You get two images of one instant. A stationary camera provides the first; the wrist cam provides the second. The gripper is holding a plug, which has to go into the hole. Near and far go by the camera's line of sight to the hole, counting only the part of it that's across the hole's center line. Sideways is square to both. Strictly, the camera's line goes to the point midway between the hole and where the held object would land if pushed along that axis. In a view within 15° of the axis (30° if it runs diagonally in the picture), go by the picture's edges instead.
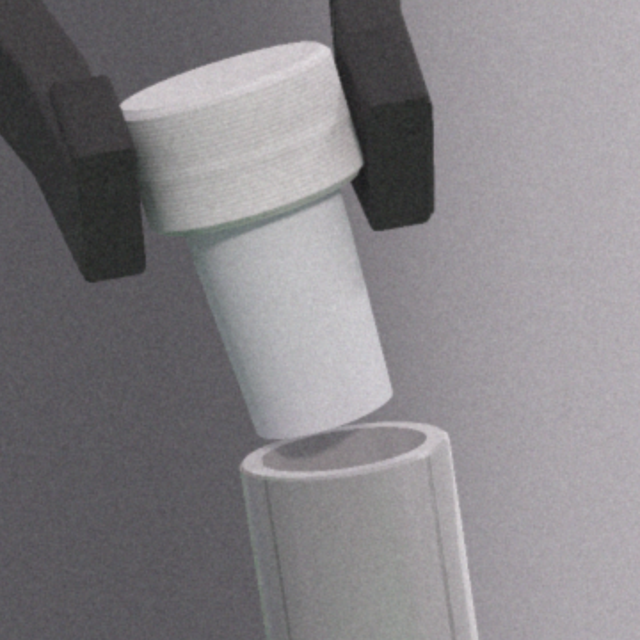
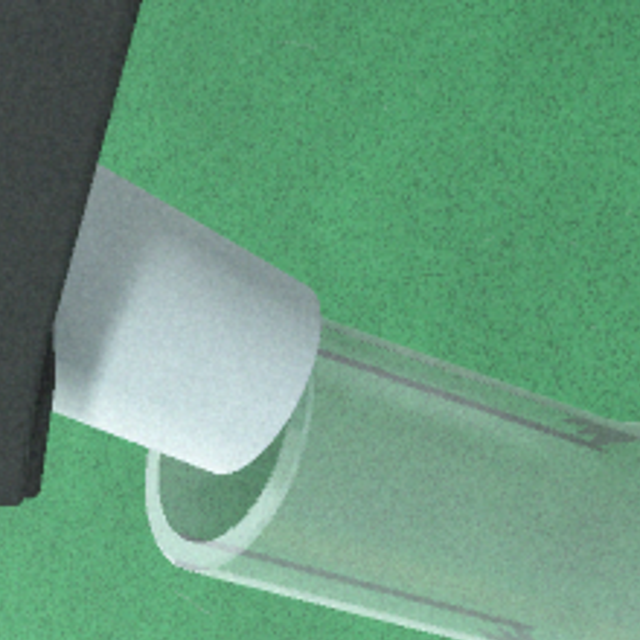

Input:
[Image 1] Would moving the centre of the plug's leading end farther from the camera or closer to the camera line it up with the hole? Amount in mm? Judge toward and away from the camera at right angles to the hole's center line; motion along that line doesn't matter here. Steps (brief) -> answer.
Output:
Image 1: tip at (324, 411), hole at (343, 448)
Image 2: tip at (256, 379), hole at (220, 435)
Let g be the gap along the axis, d the offset away from image 1's camera, and s the offset to the right in image 1
s ≈ -1.6 mm
In image 1 it looks 5.0 mm out along the axis: 0.97 g + 0.23 d = 5.0
In image 2 it looks -1.4 mm out along the axis: 0.84 g - 0.48 d - 0.25 s = -1.4
Solving: g = 3.0 mm, d = 9.0 mm
=> 9.0 mm closer
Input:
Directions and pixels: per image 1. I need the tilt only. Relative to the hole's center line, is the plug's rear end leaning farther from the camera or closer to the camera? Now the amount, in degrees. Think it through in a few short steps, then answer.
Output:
If it were straight, the plug would be seen about 78° from end-on
It's seen about 76° from end-on
Its rear end leans 78 - 76 = 2° closer to the camera, so its tip points farther from the camera
=> 2° closer
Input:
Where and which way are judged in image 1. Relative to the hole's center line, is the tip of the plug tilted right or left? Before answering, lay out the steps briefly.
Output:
Tip at (324, 411)
30 mm back along its center line: (254, 187)
If it were straight, that would be at (289, 178)
The difference has a component of 35.3 px left
At about 8.09 px/mm, that's 35.3 / 8.09 = 4.4 mm
Its rear end leans asin(4.4 / 30) = 8° that way, so its tip points right
=> right
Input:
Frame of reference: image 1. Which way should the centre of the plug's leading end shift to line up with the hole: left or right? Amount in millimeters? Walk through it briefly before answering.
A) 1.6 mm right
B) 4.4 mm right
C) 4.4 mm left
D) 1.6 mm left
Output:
Tip at (324, 411), hole at (343, 448)
Gap along the axis ≈ 3.0 mm
Pushed straight in, it lands at (328, 434)
Its miss has a component of 13.1 px left
Scale that way ≈ 8.03 px/mm
Offset = 13.1 / 8.03 = 1.6 mm
=> A
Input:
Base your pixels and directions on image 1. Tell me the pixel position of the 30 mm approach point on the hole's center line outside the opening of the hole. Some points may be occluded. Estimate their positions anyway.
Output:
(307, 210)
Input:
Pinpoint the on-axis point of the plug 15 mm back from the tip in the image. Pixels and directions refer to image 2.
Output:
(117, 313)
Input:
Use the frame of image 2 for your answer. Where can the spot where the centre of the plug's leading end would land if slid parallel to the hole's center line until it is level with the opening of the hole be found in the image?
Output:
(282, 388)
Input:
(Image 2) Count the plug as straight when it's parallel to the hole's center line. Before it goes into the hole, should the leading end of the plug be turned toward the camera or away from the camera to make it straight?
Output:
away
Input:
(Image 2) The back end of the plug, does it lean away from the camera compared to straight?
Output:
Yes
